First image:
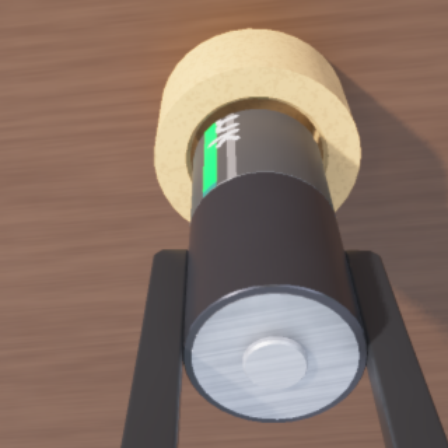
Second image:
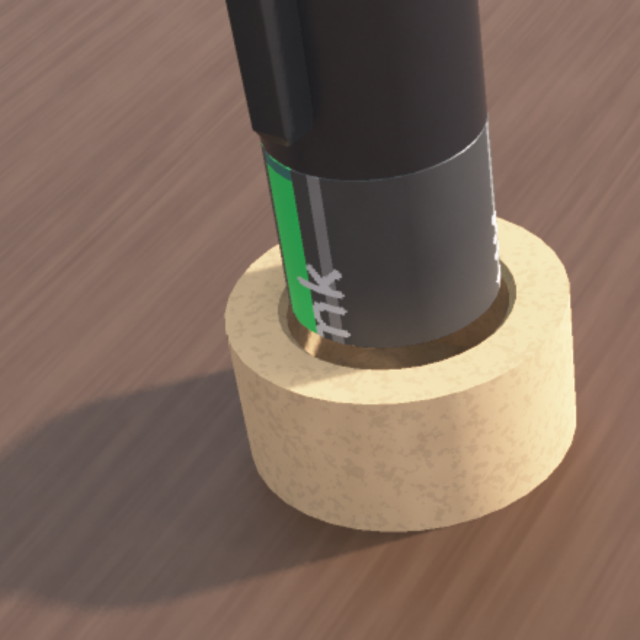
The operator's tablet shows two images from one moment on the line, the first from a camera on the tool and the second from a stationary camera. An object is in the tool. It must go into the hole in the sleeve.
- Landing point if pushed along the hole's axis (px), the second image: (396, 297)
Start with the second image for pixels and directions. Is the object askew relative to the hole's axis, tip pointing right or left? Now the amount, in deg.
0 degrees
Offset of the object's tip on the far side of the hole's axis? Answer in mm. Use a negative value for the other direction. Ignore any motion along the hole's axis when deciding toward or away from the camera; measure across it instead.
0
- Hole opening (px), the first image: (256, 159)
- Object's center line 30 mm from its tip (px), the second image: (365, 60)
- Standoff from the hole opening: 1 mm
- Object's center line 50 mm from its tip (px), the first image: (275, 359)
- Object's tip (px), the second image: (395, 287)
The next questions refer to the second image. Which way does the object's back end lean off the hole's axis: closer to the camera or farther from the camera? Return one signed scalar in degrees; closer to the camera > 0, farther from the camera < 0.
0
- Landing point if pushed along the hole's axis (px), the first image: (256, 160)
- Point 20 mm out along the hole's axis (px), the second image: (378, 153)
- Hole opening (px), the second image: (397, 298)
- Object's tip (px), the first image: (256, 164)
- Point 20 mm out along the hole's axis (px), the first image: (262, 219)
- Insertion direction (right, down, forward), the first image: [0.03, -0.39, 0.92]
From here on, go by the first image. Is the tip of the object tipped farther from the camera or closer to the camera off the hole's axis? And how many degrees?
0 degrees
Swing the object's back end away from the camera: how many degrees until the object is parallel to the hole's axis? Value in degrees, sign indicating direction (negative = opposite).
0
